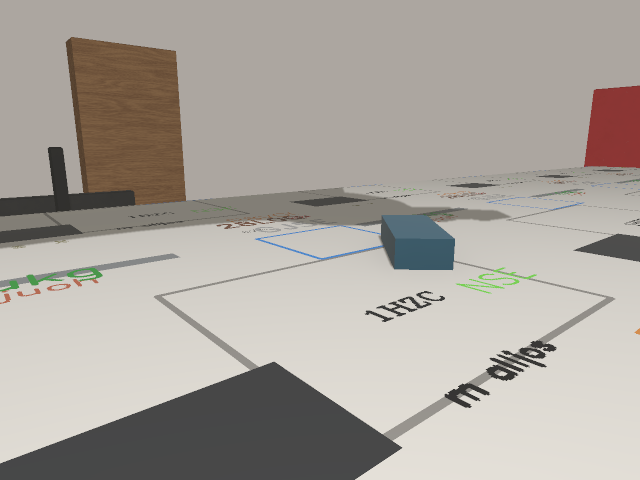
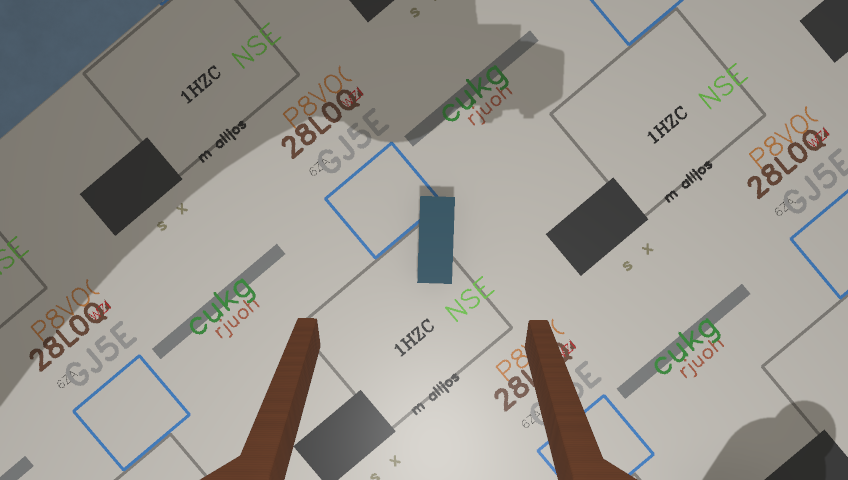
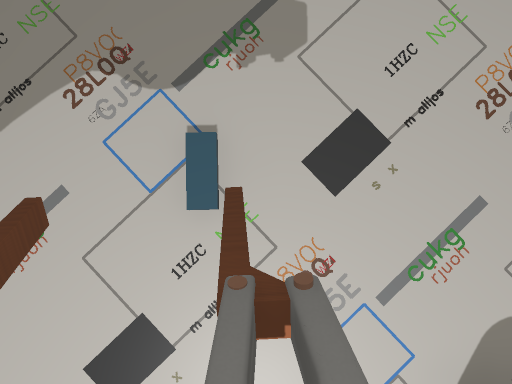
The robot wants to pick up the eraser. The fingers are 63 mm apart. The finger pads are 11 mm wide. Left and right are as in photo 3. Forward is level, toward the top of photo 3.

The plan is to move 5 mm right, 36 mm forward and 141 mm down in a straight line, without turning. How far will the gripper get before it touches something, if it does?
All the way
